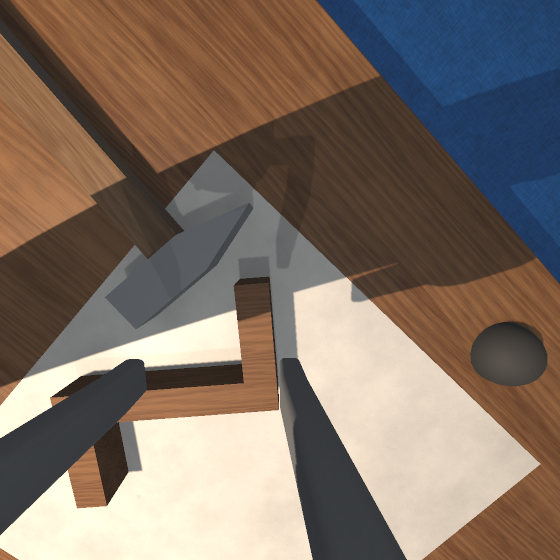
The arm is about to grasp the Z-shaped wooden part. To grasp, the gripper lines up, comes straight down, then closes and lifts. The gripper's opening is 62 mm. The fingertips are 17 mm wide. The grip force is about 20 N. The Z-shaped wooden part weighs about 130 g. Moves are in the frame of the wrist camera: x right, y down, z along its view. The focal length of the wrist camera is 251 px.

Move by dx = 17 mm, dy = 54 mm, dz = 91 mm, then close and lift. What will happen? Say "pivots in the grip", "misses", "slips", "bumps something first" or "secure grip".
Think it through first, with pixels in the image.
Open fingertips: (224, 399) and (300, 398)
Their height above the table: 8 mm
Way in: a finger hits the Z-shaped wooden part at (216, 407).
Answer: bumps something first

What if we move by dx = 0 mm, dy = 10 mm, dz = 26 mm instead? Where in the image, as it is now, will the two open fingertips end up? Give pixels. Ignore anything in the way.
(170, 375) and (279, 374)
